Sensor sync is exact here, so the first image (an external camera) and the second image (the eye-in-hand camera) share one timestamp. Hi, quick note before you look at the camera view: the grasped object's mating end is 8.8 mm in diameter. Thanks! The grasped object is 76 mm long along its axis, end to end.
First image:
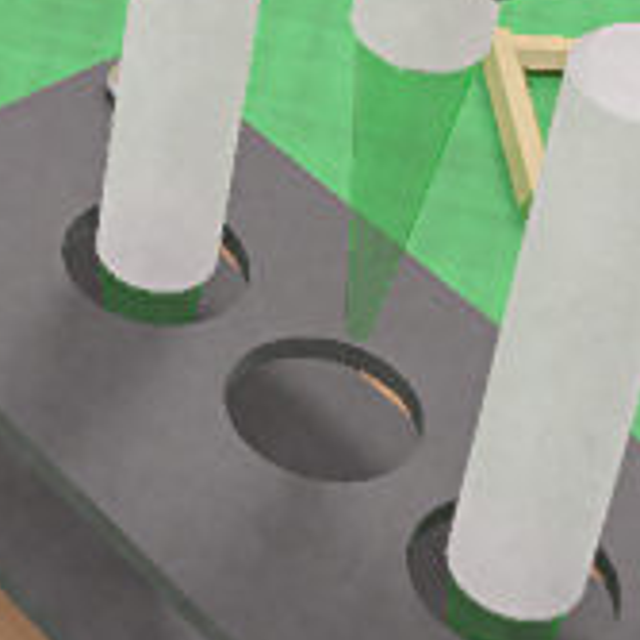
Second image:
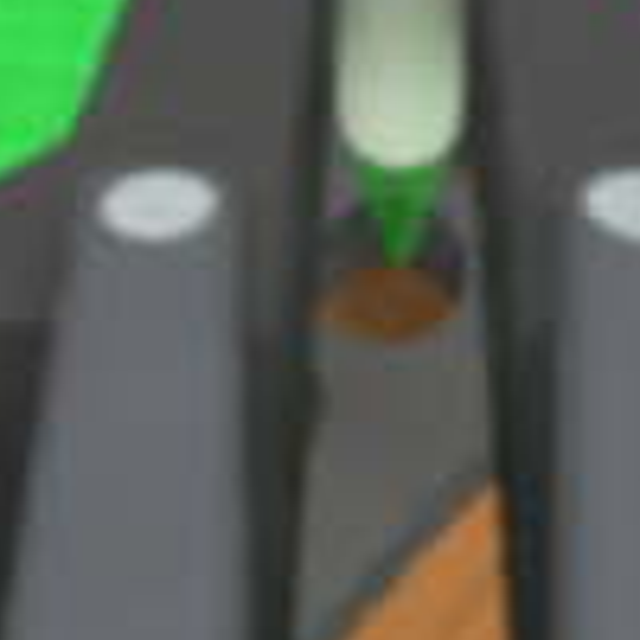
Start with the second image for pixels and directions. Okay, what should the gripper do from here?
It's lined up and straight, so push it straight in.

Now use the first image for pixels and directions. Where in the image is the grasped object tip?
(357, 333)

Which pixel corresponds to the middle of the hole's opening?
(323, 407)

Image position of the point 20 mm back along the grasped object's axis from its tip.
(399, 131)

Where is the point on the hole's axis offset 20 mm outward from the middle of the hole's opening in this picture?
(363, 213)

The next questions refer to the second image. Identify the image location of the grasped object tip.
(400, 253)

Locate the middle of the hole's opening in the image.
(390, 268)

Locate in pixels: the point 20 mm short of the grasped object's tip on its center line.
(400, 162)

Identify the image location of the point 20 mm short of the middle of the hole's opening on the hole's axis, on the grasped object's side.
(389, 181)

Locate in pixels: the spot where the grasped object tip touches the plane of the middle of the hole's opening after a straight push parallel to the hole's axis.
(400, 282)

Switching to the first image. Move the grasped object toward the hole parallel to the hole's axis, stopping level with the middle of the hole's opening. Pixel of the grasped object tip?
(343, 402)

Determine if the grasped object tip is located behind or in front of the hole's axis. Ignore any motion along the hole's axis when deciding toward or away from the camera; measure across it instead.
Behind

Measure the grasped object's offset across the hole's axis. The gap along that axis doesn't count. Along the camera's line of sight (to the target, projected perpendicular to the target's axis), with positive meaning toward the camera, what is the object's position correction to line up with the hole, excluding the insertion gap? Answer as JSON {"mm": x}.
{"mm": 1.1}
